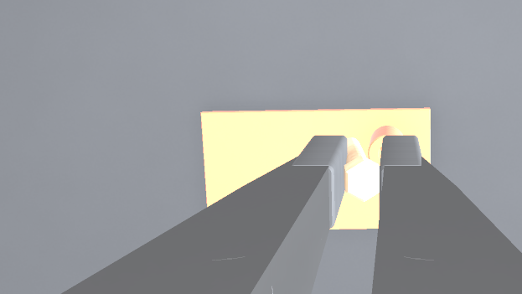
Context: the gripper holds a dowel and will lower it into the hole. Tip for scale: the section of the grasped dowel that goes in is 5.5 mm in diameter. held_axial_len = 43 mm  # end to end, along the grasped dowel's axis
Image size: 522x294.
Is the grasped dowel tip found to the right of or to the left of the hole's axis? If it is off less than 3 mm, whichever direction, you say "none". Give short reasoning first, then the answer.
Tip at (351, 146), hole at (386, 154)
Gap along the axis ≈ 4.1 mm
Pushed straight in, it lands at (352, 142)
Its miss has a component of 36.2 px left
Scale that way ≈ 3.14 px/mm
Offset = 36.2 / 3.14 = 11.5 mm
Final answer: left
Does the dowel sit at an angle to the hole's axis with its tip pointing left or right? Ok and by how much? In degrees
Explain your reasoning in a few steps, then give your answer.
Tip at (351, 146)
30 mm back along its center line: (359, 168)
If it were straight, that would be at (338, 178)
The difference has a component of 17.7 px right
At about 4.14 px/mm, that's 17.7 / 4.14 = 4.3 mm
Its tail end leans asin(4.3 / 30) = 8° that way, so its tip points left
Final answer: 8° left
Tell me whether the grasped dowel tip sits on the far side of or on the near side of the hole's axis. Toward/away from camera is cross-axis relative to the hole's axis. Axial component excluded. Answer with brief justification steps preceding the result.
Tip at (351, 146), hole at (386, 154)
Gap along the axis ≈ 4.1 mm
Pushed straight in, it lands at (352, 142)
Its miss has a component of 4.1 px to the near side
Scale that way ≈ 3.06 px/mm
Offset = 4.1 / 3.06 = 1.3 mm
Final answer: near side
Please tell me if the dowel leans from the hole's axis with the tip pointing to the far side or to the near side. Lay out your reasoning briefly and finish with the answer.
Tip at (351, 146)
30 mm back along its center line: (359, 168)
If it were straight, that would be at (338, 178)
The difference has a component of 13.2 px to the near side
At about 4.0 px/mm, that's 13.2 / 4.0 = 3.3 mm
Its tail end leans asin(3.3 / 30) = 6° that way, so its tip points to the far side
Final answer: far side
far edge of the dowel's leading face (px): (349, 154)
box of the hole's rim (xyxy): [377, 145, 396, 162]
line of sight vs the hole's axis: 16°
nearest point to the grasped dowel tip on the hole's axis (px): (386, 157)
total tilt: 10°
